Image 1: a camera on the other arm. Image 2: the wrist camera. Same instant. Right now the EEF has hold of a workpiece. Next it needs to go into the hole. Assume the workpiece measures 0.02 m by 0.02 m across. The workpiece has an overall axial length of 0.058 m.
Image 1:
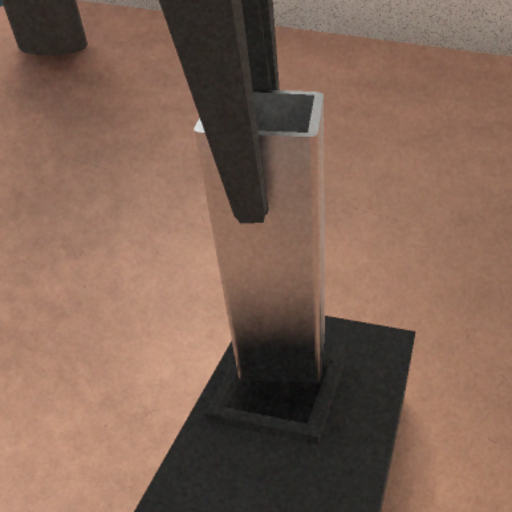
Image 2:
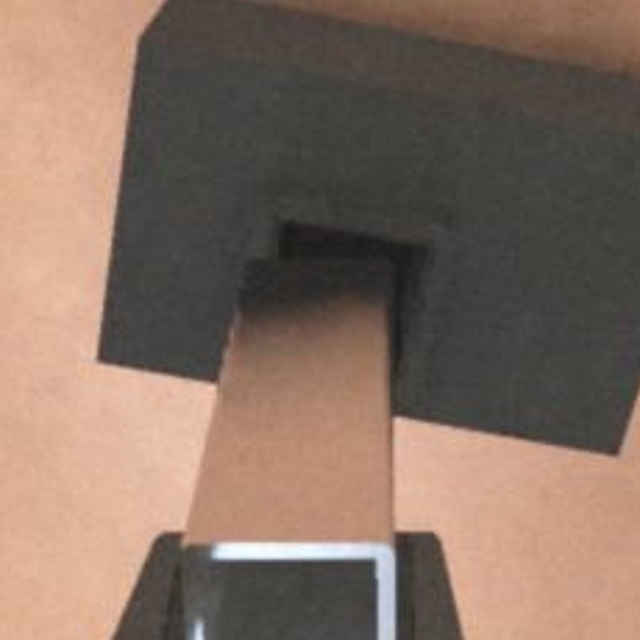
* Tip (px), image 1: (283, 352)
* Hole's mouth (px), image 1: (278, 382)
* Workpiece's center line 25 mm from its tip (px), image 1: (276, 270)
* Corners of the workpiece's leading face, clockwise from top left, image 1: (249, 325), (325, 327), (320, 383), (237, 380)
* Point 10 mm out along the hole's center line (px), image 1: (276, 354)
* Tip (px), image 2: (320, 323)
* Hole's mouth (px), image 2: (341, 302)
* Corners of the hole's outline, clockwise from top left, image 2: (280, 223), (428, 250), (398, 377), (257, 351)
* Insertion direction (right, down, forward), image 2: [0.02, -0.37, 0.93]
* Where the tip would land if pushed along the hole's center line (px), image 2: (324, 293)
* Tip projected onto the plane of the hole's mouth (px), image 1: (285, 376)
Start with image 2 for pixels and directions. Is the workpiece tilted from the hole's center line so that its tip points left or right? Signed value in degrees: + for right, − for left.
-1
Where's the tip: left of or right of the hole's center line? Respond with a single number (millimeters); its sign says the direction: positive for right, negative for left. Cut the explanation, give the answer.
-2.5
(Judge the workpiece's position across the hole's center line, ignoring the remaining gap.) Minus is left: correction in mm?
2.5 mm
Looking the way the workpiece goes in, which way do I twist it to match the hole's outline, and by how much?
Clockwise, 11°
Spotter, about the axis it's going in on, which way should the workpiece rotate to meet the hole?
Clockwise
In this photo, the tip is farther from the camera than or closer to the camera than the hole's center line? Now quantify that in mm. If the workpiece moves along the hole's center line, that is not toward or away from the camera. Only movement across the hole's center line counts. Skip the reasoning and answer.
1.0 mm closer
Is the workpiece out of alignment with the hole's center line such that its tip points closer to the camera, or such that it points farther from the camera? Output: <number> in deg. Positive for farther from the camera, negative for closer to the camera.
-1
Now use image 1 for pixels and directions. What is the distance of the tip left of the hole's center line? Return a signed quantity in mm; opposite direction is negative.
-1.7
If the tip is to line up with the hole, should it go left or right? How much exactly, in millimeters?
1.7 mm left
